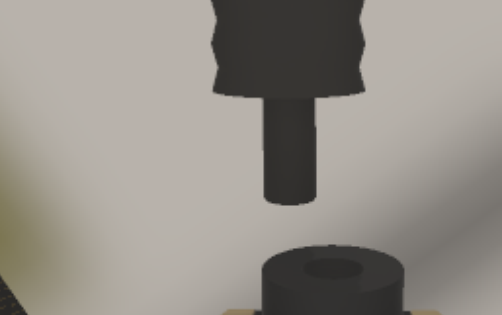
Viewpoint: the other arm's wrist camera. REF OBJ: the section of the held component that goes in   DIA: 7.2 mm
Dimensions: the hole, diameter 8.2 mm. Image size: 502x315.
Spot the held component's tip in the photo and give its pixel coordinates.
[290, 198]

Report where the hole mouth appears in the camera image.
[333, 268]

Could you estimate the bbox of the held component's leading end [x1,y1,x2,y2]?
[264, 191, 316, 205]

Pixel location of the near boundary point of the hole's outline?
[333, 279]

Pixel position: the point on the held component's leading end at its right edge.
[316, 198]

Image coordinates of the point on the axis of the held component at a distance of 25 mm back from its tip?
[288, 16]

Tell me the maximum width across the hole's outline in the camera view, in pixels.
62 px

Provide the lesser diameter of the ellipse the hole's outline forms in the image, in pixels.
21 px

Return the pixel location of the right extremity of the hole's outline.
[364, 268]

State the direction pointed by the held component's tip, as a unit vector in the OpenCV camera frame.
[0.00, 0.97, 0.26]

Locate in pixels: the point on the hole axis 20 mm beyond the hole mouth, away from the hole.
[334, 120]

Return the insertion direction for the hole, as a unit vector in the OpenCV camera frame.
[-0.01, 0.96, 0.28]

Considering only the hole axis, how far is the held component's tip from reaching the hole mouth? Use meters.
0.0067 m

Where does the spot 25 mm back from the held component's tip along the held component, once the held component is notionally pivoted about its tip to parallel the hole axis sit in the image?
[289, 17]

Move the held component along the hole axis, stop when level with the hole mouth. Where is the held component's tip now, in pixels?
[290, 244]

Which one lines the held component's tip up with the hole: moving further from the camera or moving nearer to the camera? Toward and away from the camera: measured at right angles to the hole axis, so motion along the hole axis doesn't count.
nearer
